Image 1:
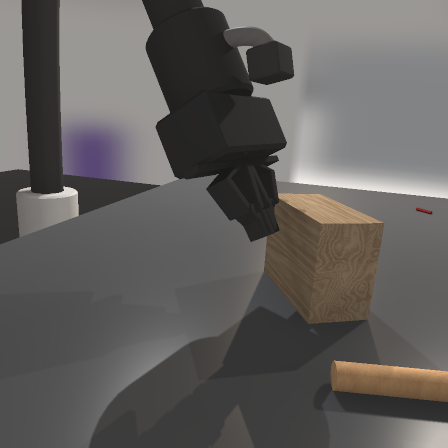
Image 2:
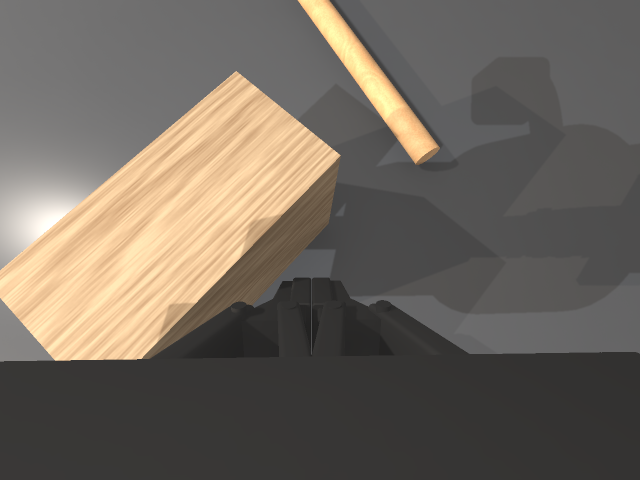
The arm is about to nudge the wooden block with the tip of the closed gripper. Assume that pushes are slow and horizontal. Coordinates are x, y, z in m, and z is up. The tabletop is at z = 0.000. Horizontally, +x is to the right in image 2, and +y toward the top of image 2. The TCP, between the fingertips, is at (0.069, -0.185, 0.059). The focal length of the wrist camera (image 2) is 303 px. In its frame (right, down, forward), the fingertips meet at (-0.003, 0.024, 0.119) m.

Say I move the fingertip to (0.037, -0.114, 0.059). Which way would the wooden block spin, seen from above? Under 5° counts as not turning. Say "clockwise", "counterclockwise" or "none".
counterclockwise
